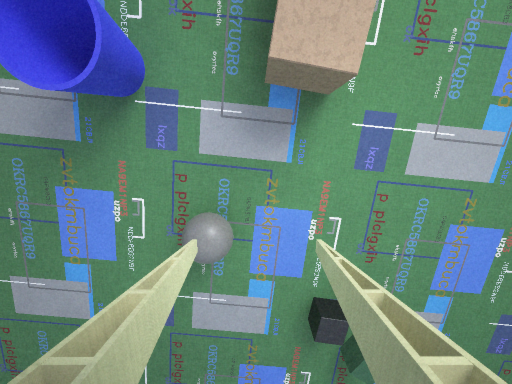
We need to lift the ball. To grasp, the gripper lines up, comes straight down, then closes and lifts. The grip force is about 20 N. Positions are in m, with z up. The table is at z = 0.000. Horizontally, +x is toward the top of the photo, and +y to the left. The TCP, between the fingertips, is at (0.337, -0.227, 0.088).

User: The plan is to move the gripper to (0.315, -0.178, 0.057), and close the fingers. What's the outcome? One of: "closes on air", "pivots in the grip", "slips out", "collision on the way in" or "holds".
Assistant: closes on air

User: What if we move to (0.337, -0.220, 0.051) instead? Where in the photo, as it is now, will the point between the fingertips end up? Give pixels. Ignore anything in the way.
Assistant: (248, 225)

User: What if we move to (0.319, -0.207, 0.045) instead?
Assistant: (234, 241)

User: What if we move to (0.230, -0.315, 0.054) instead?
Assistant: (348, 333)

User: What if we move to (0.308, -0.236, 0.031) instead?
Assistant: (265, 245)

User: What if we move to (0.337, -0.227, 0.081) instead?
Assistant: (256, 241)

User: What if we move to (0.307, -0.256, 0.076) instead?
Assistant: (294, 273)

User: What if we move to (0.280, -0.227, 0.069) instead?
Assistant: (256, 298)

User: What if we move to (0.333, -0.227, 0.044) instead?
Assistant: (256, 226)
